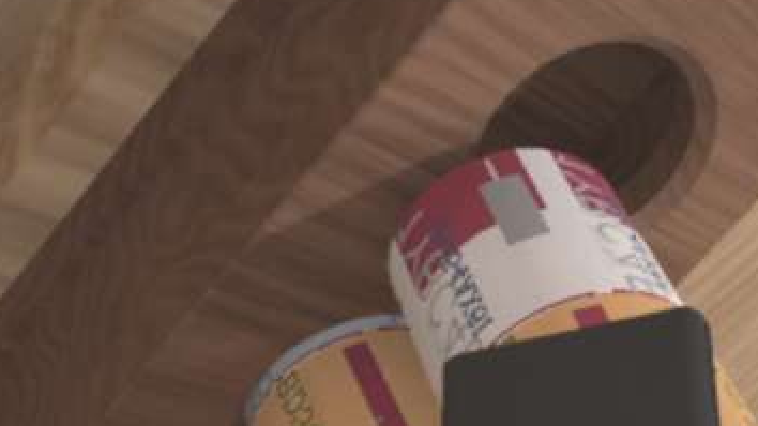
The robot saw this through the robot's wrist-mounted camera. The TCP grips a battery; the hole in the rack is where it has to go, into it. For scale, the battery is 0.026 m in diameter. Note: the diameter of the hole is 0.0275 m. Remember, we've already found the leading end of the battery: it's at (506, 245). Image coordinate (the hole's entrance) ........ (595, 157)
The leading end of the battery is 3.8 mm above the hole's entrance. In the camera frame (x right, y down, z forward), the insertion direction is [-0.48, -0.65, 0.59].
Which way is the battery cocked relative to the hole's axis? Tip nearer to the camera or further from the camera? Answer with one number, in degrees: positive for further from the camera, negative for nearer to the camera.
4
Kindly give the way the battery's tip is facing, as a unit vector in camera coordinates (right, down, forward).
[-0.41, -0.64, 0.65]
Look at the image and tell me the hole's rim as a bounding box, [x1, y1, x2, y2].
[480, 51, 703, 253]
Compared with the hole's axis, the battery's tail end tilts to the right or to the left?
left
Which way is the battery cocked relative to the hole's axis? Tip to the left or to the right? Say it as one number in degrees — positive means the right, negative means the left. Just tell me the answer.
3
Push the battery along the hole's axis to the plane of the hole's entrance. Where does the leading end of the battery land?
(493, 224)
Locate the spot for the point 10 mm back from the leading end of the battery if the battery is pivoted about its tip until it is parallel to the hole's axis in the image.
(543, 304)
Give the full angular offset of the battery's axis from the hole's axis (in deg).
5 degrees
